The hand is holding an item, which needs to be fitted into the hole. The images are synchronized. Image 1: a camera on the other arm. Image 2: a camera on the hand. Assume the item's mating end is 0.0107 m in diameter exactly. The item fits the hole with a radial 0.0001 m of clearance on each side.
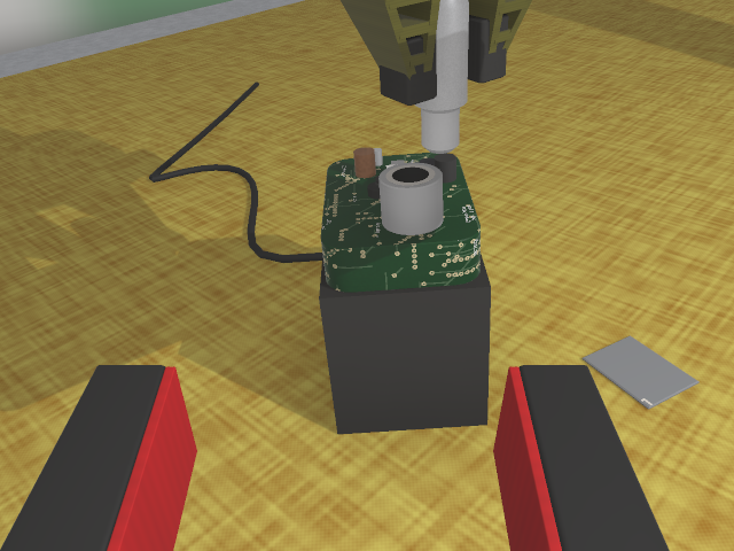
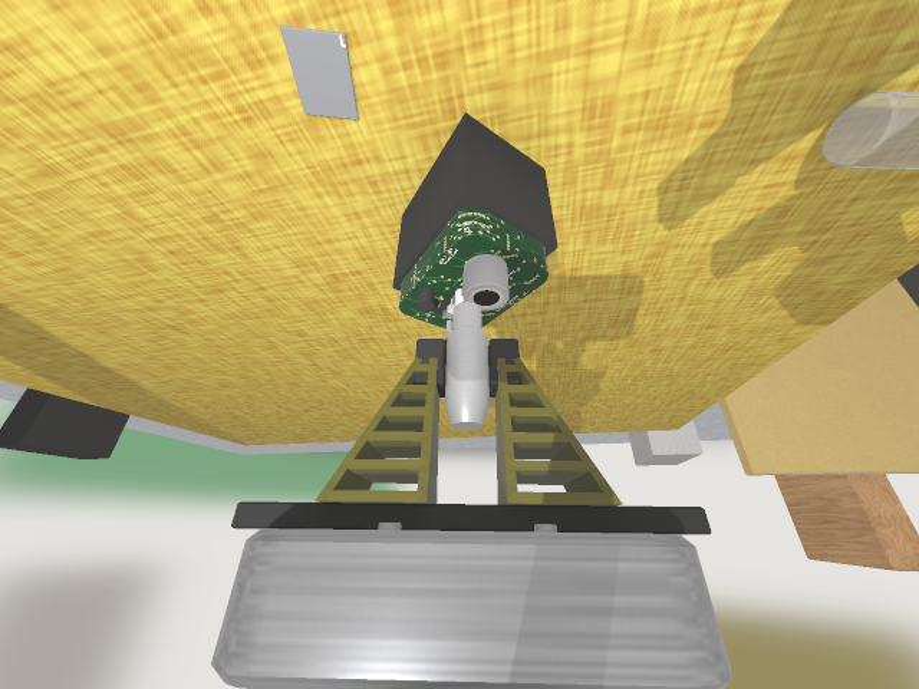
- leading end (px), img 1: [440, 148]
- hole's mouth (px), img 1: [410, 174]
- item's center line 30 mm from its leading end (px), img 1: [440, 42]
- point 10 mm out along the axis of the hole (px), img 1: [408, 142]
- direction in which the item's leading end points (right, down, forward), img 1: [0.06, 0.84, 0.54]
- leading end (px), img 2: [467, 306]
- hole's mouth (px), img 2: [486, 298]
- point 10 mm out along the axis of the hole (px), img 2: [486, 319]
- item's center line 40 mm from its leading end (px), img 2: [467, 406]
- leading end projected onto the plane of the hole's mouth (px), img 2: [467, 291]
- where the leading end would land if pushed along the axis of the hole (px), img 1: [440, 171]

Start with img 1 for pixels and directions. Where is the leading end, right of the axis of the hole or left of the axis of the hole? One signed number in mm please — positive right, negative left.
8.9

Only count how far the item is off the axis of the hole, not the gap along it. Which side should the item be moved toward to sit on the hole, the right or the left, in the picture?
left

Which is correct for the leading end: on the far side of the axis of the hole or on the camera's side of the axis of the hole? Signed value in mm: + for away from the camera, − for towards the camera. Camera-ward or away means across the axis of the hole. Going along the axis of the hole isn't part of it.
1.1
